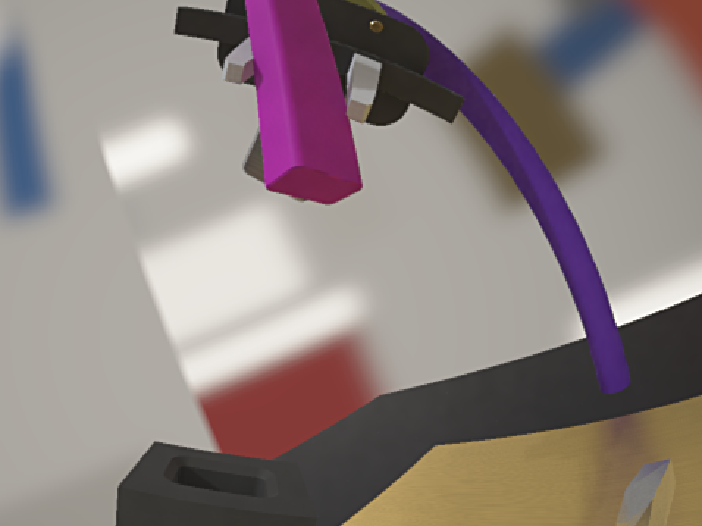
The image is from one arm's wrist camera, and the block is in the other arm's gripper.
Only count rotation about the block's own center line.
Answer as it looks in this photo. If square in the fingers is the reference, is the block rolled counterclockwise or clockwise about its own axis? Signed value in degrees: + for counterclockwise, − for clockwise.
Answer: -28

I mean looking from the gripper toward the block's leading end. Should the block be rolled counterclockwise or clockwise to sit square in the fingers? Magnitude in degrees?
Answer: Clockwise, 28°

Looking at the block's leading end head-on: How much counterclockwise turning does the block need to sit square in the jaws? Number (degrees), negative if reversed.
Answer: +28

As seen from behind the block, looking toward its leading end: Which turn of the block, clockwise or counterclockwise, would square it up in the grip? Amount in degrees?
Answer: Clockwise, 28°
